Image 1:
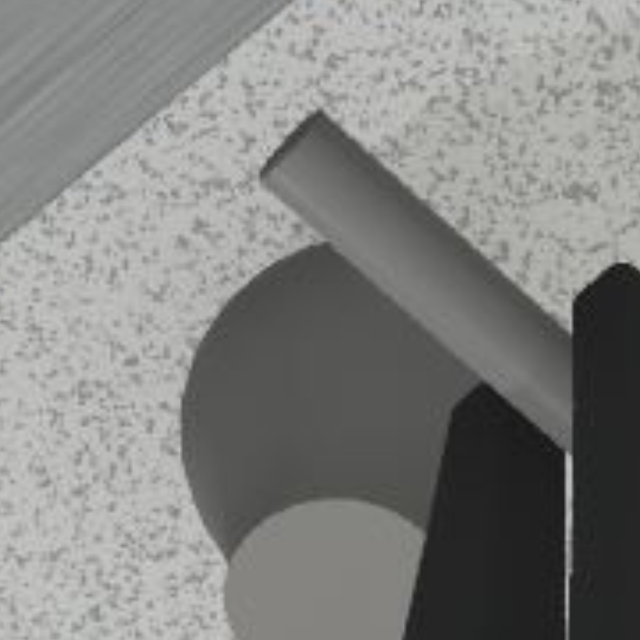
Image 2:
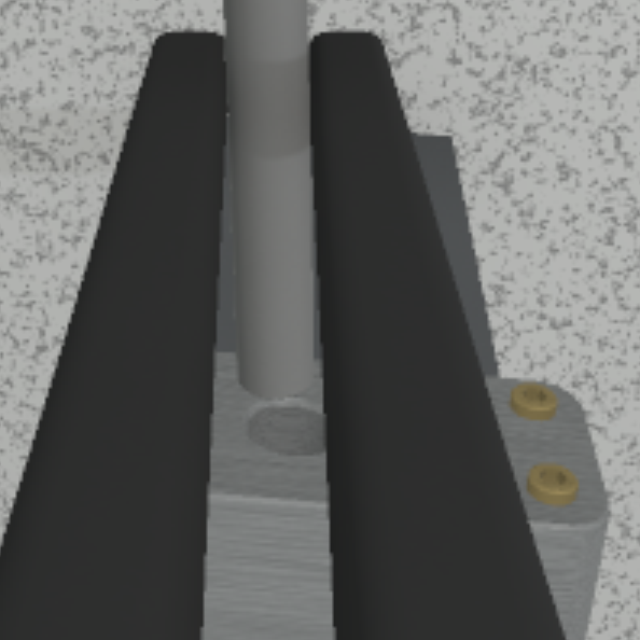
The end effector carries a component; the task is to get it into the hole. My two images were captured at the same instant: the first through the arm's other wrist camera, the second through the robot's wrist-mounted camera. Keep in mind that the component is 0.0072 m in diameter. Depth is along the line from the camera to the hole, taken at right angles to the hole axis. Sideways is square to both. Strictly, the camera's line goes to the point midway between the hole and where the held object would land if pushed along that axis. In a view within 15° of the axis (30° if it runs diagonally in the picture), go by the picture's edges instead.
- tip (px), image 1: (287, 143)
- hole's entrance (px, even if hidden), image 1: (193, 55)
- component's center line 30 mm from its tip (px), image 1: (572, 396)
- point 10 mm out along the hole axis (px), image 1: (281, 149)
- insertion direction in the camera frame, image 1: [-0.63, -0.71, -0.32]
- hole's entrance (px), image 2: (292, 425)
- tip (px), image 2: (275, 377)
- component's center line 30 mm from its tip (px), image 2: (268, 92)
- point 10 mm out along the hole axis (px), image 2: (303, 337)
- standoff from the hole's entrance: 9 mm
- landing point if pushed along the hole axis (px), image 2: (266, 457)
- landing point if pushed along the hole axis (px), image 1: (207, 56)
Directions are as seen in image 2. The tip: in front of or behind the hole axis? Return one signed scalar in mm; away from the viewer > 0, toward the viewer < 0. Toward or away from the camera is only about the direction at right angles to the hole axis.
-6
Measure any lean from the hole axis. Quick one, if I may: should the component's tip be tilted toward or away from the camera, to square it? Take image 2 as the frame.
Toward
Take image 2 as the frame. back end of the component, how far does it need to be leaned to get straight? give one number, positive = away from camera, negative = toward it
+4°
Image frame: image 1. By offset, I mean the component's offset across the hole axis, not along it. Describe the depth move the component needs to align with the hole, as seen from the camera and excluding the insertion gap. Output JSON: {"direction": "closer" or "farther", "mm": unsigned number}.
{"direction": "farther", "mm": 6}
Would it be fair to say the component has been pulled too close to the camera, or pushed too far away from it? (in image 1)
pulled
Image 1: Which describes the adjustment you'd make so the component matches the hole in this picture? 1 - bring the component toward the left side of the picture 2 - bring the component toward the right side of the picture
1
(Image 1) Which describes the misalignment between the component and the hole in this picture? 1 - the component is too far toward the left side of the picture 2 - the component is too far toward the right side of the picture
2
